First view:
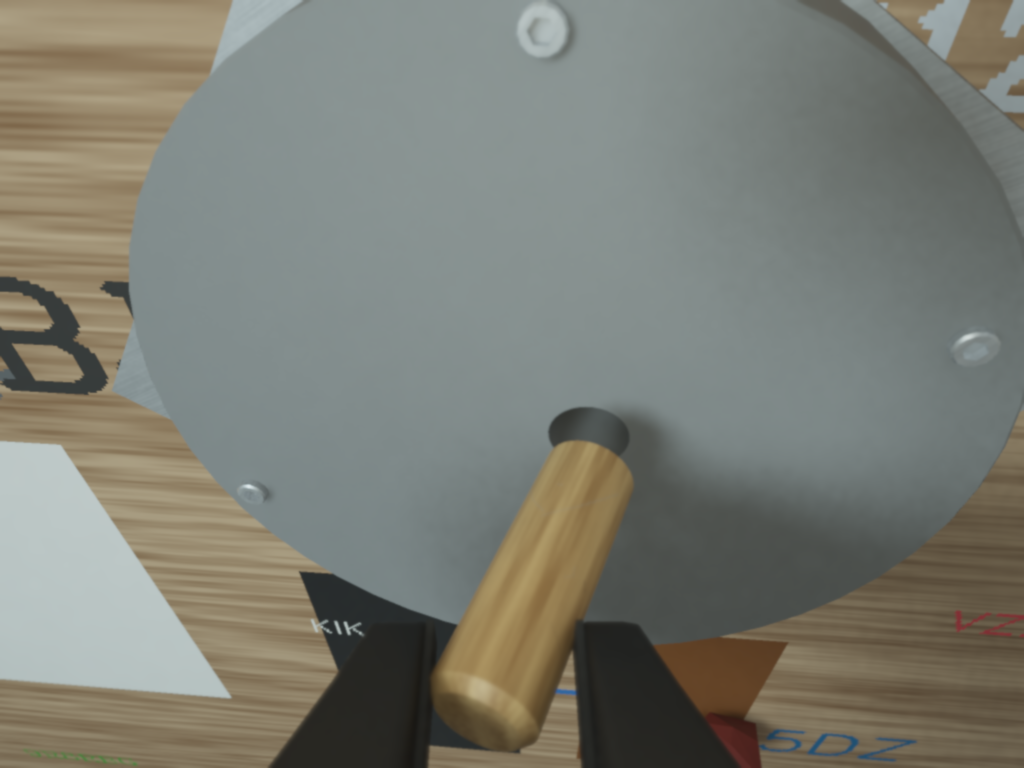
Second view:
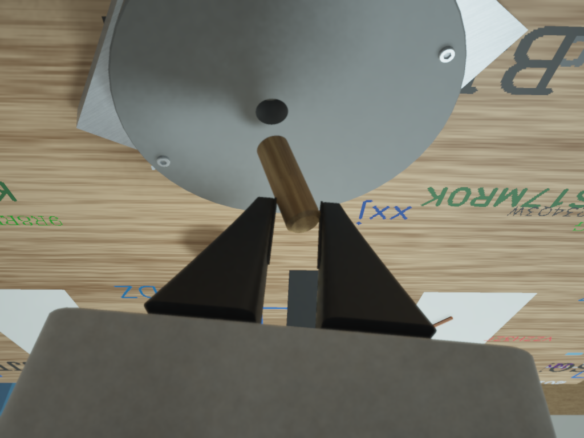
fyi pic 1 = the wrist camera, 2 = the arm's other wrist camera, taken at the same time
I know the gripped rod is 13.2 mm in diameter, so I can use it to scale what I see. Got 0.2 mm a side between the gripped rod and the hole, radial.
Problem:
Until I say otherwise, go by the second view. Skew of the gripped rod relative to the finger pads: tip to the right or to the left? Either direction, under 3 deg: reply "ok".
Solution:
Left

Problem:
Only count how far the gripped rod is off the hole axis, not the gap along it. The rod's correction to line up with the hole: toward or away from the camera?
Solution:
Toward

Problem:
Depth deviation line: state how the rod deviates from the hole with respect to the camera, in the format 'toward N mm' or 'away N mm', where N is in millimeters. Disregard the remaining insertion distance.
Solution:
away 6.3 mm

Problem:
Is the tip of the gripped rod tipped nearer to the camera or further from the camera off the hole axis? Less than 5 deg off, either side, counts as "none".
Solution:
none

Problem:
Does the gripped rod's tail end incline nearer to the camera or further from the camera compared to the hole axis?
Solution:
Further

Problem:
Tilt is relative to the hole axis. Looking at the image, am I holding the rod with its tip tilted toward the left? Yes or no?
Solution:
Yes

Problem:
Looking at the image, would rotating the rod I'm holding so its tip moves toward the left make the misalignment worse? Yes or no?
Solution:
Yes

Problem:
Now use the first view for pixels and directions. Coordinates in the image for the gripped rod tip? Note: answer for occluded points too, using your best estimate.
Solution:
(592, 468)

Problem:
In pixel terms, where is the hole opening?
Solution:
(588, 436)

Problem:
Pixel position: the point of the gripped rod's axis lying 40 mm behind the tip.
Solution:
(477, 721)

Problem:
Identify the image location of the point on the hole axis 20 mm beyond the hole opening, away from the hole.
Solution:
(579, 534)

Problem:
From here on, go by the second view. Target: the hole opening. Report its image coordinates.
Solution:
(271, 112)

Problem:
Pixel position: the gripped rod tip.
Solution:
(271, 145)

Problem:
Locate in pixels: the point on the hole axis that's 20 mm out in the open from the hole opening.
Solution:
(274, 146)

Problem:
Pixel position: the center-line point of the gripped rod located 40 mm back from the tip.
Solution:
(305, 224)

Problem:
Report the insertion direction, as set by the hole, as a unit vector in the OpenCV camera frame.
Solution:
[-0.07, -0.80, 0.59]

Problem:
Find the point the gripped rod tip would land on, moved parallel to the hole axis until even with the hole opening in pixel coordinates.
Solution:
(269, 124)

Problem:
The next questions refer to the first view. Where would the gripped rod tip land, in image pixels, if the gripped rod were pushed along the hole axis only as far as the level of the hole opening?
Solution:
(597, 409)
